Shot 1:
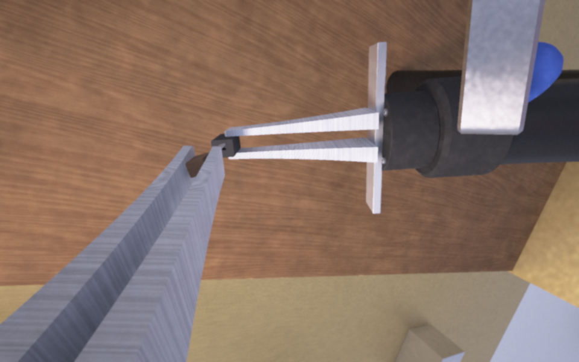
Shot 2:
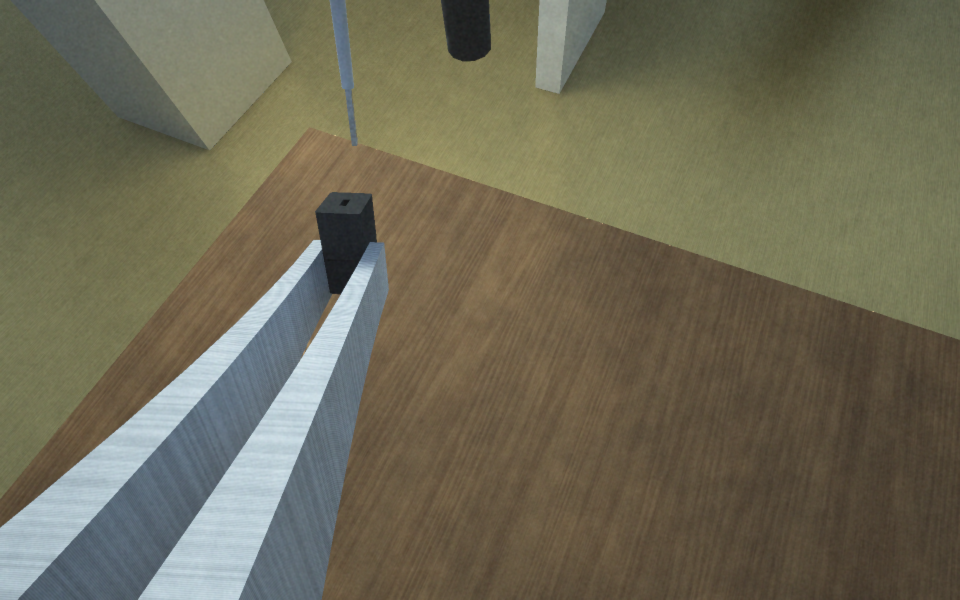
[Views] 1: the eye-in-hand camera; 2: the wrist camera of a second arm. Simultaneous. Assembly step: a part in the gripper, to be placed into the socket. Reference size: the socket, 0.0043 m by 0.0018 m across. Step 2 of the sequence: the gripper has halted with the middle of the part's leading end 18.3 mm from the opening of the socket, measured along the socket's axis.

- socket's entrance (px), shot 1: [222, 148]
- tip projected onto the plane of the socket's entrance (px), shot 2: [362, 210]
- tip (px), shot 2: [354, 144]
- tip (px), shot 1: [222, 144]
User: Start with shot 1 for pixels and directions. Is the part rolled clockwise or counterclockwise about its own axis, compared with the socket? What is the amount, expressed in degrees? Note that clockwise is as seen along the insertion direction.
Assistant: Unclear from this view: probably between 2 degrees counterclockwise and 36 degrees counterclockwise. A closer look or another angle would help.
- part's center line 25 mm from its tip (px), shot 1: [212, 154]
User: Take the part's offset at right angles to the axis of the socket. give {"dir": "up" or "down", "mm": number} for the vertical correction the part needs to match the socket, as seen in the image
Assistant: {"dir": "down", "mm": 6.8}
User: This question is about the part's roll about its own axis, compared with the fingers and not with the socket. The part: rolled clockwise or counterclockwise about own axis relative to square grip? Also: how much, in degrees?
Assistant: Unclear from this view: somewhere between 13 degrees clockwise and 21 degrees counterclockwise. I'd look again from closer, or from another side.
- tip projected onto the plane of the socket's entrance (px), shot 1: [228, 139]
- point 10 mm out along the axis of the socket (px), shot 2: [339, 168]
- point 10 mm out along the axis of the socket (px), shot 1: [219, 152]
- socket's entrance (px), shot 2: [344, 202]
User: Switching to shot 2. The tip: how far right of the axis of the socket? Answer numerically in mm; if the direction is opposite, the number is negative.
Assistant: 4.7
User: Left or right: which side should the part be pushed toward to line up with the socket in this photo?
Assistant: left
